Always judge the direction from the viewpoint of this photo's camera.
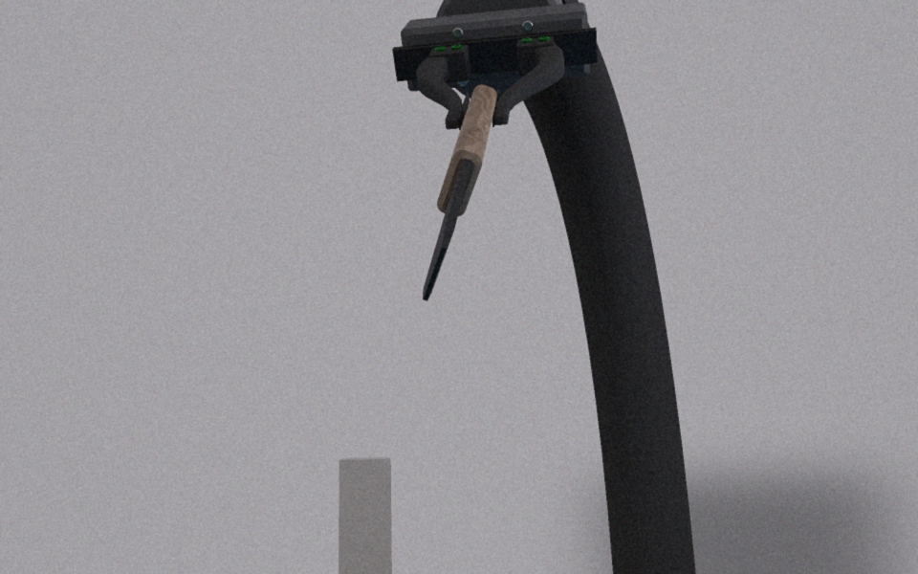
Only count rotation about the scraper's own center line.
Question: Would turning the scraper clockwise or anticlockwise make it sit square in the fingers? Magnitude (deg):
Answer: 25 degrees anticlockwise
